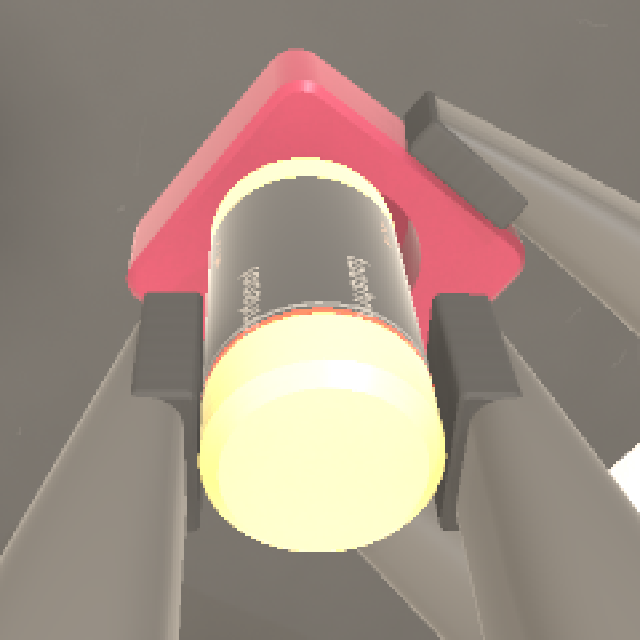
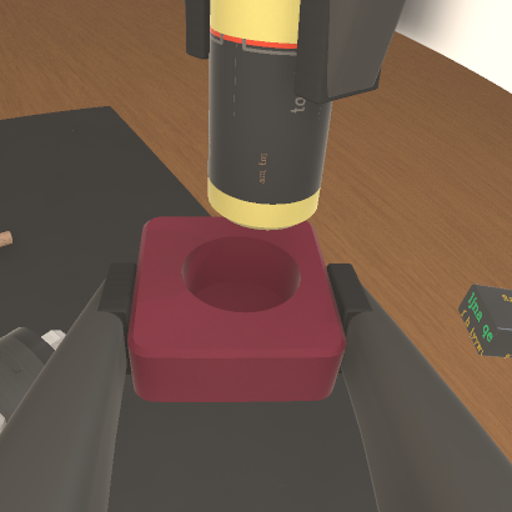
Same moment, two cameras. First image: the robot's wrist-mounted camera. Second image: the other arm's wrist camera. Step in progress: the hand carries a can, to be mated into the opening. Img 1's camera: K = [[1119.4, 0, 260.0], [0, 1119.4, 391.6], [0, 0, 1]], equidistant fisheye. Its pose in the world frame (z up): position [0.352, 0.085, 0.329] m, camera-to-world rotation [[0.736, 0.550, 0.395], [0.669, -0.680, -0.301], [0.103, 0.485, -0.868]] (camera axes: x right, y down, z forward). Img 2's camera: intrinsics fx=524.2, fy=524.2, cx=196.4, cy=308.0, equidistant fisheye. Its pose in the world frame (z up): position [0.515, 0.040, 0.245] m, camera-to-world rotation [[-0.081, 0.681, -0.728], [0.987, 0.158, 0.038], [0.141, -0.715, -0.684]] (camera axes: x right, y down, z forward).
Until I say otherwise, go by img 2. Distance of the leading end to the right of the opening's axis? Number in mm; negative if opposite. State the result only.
3.7
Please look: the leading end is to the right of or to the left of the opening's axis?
Right
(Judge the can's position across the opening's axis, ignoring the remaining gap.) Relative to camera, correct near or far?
Near
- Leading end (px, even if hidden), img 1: x=302, y=236
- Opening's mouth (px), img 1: x=332, y=262
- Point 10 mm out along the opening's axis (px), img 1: x=336, y=294
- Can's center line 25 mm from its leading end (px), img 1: x=310, y=328
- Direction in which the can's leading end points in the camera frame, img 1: [-0.01, -0.58, 0.82]
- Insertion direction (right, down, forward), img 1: [-0.01, -0.58, 0.82]
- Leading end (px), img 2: x=262, y=203
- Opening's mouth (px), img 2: x=241, y=271
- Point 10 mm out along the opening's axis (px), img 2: x=243, y=236
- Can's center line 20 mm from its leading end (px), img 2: x=268, y=127
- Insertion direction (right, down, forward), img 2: [0.00, 0.73, 0.69]
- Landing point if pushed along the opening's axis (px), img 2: x=258, y=243
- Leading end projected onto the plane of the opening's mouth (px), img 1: x=298, y=200
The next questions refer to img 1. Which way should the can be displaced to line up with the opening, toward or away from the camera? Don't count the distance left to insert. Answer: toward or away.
away
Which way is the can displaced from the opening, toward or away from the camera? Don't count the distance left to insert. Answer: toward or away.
toward
